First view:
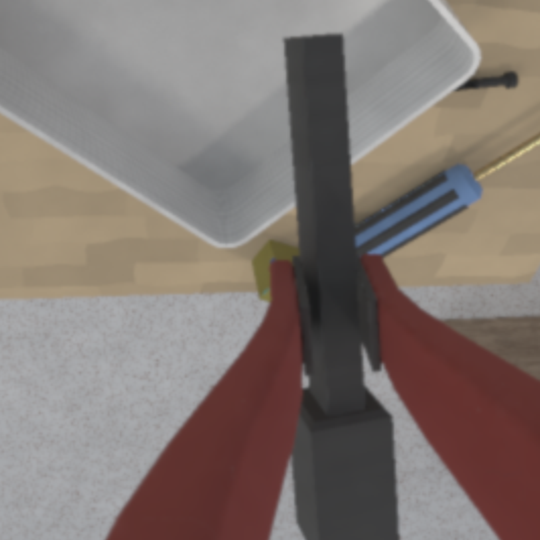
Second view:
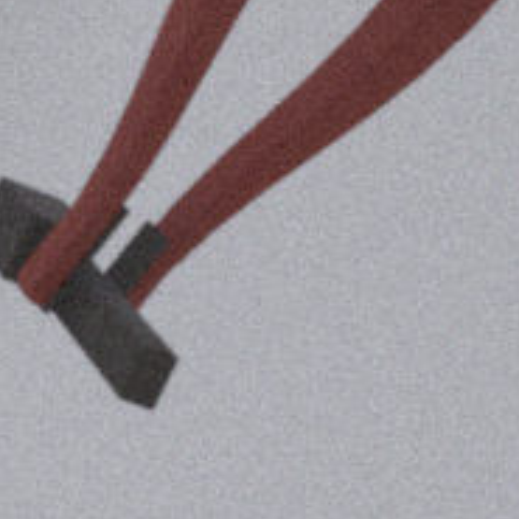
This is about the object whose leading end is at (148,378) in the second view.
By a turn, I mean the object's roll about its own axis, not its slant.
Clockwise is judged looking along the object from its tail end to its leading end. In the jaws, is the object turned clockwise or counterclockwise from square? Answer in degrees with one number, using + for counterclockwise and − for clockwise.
-14.4
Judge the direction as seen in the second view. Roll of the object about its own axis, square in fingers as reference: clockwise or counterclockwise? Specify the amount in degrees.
Counterclockwise, 14.4°
